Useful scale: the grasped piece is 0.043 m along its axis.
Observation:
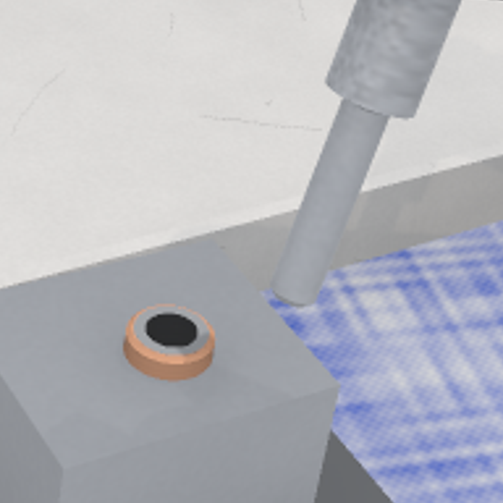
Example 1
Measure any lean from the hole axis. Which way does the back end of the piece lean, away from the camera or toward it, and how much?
Away from the camera, 15.3 degrees.

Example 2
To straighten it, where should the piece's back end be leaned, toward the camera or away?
It should be leaned toward the camera.

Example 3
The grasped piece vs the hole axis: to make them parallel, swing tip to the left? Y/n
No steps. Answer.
no

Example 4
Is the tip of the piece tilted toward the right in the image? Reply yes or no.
no

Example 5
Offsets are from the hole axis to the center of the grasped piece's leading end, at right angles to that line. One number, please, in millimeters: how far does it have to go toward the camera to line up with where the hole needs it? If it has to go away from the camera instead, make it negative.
-5.0 mm

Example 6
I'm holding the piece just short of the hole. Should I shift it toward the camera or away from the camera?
I should shift it away from the camera.

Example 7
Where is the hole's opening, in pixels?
[171, 330]

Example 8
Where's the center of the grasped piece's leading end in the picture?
[290, 298]

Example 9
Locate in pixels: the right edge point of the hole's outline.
[197, 335]

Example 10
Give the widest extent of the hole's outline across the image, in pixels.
54 px

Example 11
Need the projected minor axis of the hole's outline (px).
34 px

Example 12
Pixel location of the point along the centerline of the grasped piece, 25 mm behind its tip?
[402, 16]

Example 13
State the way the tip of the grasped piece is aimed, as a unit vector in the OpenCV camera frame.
[-0.35, 0.91, 0.22]

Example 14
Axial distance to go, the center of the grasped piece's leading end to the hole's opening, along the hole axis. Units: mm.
9.4 mm

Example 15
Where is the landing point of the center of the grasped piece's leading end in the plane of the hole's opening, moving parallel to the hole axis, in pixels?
[272, 387]

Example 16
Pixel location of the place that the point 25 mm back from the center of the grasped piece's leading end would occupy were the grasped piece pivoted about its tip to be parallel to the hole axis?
[344, 30]

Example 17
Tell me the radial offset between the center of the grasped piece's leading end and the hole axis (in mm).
10.5 mm
